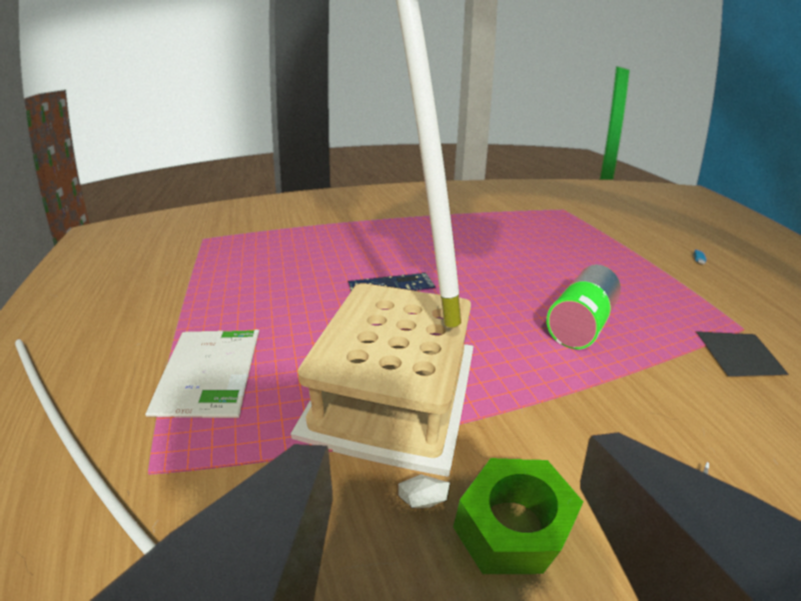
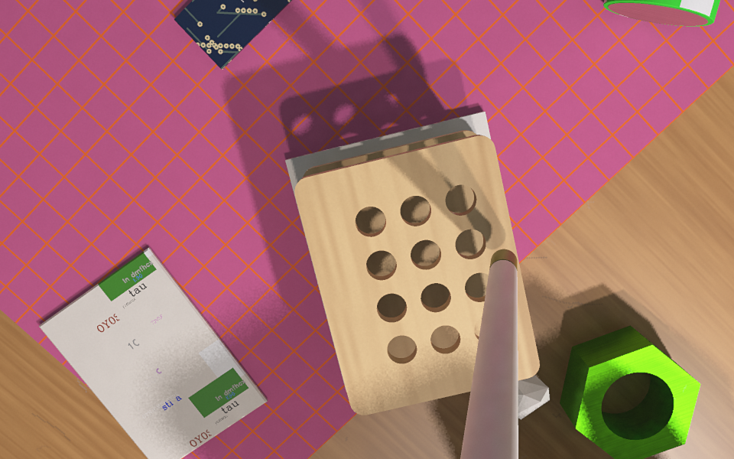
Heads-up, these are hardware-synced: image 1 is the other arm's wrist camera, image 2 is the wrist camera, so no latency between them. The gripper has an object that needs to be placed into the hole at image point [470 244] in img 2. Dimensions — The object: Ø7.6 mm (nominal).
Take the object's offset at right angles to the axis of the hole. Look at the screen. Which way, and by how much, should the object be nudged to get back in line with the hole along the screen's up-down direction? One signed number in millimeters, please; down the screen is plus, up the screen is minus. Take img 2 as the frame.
-3.3 mm

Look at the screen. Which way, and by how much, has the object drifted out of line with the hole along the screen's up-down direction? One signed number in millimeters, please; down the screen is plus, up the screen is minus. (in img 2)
+3.3 mm

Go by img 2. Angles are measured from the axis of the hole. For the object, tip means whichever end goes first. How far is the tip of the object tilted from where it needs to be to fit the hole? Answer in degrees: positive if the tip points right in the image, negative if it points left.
+12°

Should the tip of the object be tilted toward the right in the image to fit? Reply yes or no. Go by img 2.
no

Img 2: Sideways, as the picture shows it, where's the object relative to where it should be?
Too far right

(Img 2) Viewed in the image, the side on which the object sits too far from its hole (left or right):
Right
